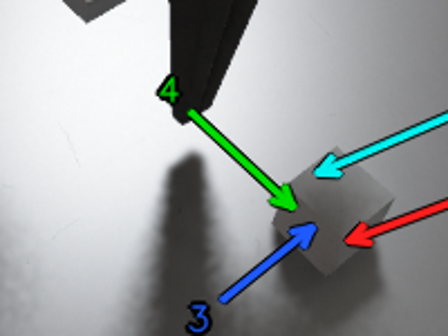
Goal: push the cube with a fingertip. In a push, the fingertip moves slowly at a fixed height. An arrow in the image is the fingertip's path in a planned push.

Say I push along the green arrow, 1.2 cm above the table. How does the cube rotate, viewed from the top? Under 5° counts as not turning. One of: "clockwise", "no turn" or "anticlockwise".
anticlockwise
